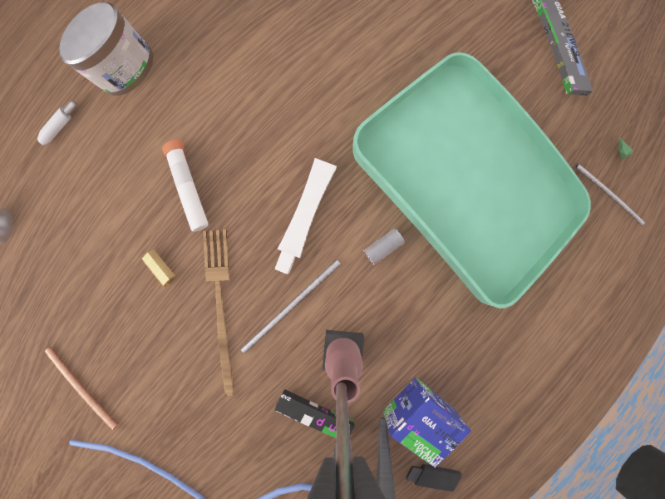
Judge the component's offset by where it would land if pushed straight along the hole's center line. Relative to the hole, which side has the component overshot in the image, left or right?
Left
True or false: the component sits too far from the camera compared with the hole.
False
